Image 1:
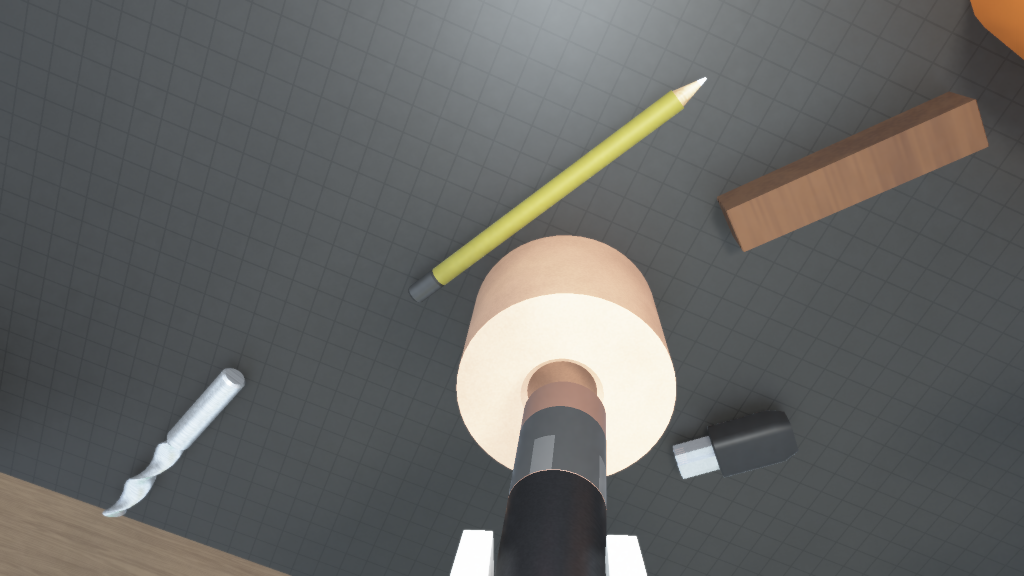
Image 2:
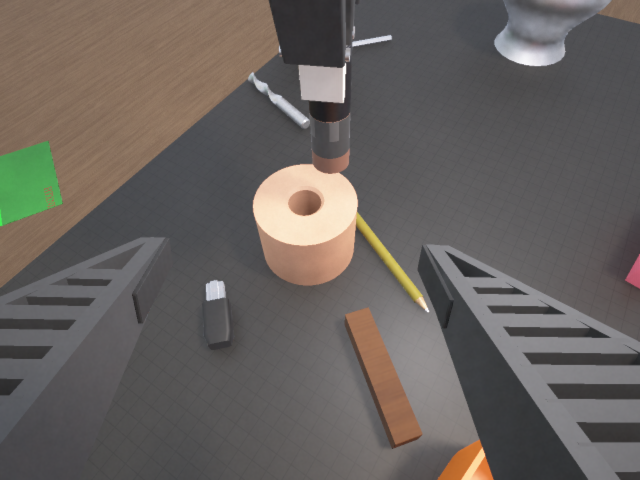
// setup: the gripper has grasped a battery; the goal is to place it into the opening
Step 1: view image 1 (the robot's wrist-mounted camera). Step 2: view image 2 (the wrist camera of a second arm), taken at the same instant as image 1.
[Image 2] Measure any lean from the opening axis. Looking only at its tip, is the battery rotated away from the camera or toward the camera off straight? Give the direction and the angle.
Toward the camera, 3°
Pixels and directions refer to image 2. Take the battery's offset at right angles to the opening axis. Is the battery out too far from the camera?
No
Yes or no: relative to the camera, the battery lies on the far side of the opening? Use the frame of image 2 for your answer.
No
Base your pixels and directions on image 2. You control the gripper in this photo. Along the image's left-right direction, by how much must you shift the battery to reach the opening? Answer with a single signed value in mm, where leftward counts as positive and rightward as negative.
+17 mm
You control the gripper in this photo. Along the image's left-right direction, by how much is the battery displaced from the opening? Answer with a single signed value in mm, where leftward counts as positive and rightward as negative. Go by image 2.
-17 mm
